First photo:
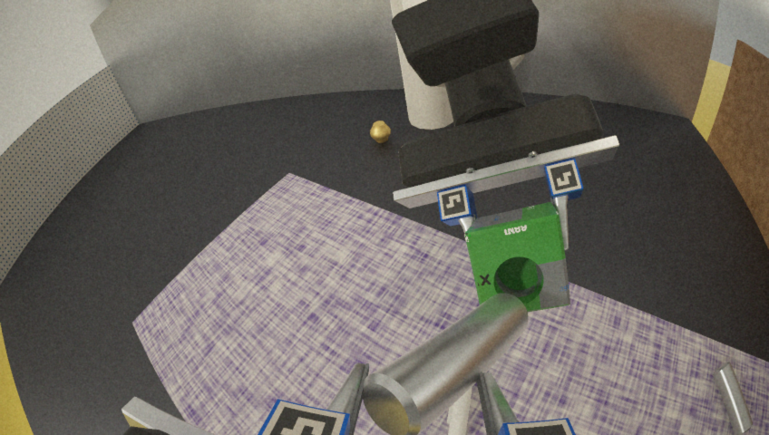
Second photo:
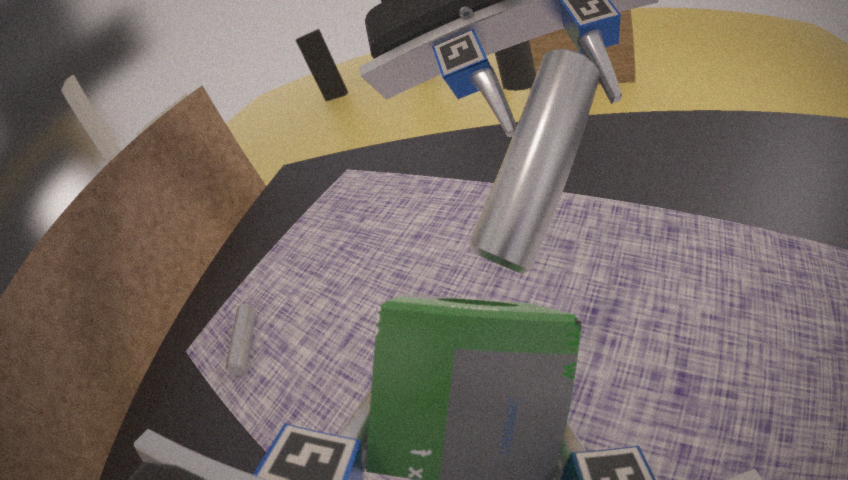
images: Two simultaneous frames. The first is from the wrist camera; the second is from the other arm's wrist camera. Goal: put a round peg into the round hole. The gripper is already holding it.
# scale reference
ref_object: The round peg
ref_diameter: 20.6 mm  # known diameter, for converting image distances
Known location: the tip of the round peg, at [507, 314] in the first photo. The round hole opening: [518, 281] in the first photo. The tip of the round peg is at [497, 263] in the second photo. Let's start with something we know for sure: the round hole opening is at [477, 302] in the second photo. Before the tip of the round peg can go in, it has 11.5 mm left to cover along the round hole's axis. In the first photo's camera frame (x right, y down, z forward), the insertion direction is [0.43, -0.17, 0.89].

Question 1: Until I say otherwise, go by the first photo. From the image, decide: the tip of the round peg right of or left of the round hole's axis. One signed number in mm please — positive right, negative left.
-3
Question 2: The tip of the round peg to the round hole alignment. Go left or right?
right
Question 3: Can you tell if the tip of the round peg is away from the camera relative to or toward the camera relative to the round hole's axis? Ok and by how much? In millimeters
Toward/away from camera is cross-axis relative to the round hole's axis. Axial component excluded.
11 mm away
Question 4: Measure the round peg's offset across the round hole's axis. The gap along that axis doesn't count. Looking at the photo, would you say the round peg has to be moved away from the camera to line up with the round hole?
No
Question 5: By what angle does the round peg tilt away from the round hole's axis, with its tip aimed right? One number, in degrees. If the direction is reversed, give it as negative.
+20
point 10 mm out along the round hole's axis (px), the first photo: [517, 290]
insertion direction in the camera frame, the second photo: [-0.09, 0.99, -0.12]
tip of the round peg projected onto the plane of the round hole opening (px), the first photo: [509, 303]
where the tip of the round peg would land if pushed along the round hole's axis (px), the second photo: [493, 301]
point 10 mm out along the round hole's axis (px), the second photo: [480, 265]
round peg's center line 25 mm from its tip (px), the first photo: [478, 339]
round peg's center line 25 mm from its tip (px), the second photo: [528, 187]
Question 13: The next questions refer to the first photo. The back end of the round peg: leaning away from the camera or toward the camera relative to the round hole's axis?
toward
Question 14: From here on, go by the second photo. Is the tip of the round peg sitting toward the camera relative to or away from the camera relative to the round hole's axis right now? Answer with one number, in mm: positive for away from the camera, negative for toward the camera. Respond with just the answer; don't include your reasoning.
+10
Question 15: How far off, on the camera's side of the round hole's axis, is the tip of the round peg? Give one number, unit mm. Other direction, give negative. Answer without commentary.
-10
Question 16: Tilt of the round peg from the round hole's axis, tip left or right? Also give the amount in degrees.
19 degrees left
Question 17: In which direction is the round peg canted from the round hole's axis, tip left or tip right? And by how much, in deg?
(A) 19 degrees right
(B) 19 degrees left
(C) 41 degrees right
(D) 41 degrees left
B
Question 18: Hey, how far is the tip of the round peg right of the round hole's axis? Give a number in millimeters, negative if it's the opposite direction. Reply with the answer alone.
+5
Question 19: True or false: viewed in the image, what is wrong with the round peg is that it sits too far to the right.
True
